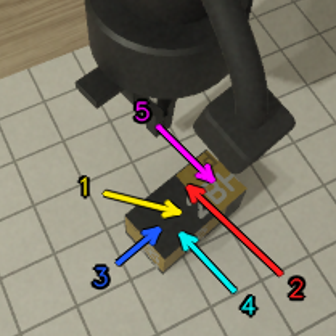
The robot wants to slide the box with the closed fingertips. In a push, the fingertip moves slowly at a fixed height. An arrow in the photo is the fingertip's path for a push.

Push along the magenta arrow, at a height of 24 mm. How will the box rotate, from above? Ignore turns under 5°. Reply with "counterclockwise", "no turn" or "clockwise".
clockwise
